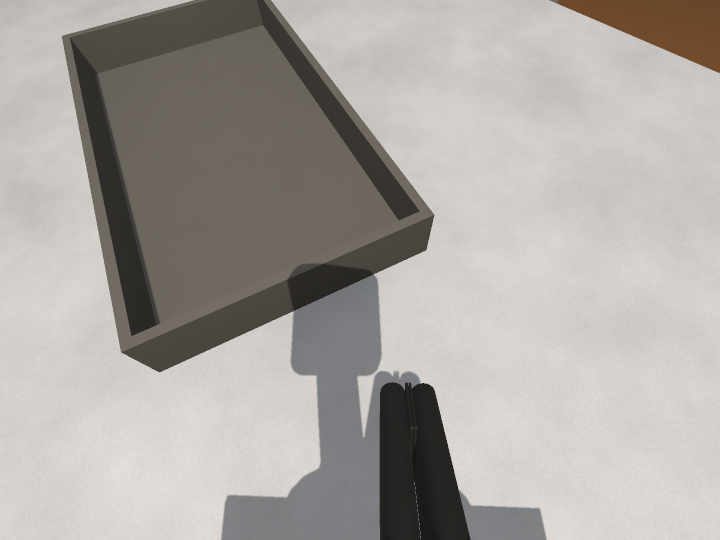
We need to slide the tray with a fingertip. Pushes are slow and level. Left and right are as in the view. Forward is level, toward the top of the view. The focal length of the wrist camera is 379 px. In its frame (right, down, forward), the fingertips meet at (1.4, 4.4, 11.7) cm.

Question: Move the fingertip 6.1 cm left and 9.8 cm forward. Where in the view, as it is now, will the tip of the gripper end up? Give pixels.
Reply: (254, 178)

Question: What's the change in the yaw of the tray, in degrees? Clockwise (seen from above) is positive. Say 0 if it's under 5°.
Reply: 0
